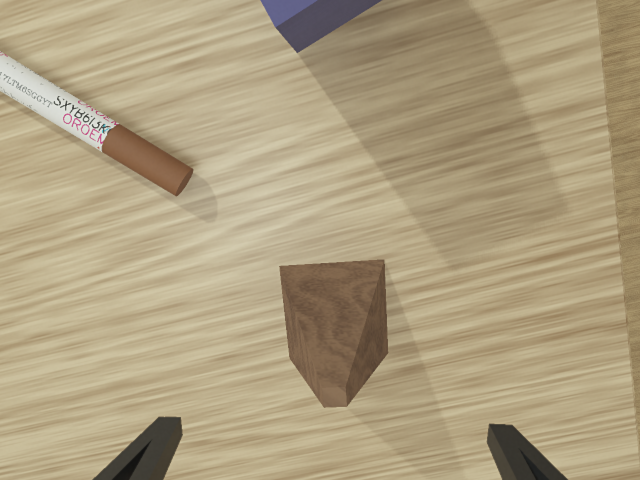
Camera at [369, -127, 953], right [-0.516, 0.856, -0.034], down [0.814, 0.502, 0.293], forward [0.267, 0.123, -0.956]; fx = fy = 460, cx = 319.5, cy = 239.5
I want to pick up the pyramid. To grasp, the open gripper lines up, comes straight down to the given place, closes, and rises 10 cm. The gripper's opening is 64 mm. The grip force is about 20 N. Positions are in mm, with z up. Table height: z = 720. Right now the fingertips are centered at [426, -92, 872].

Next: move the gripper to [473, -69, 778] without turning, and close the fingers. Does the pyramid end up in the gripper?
Yes

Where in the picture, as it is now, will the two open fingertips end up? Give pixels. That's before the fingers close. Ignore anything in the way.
[250, 380] and [396, 383]
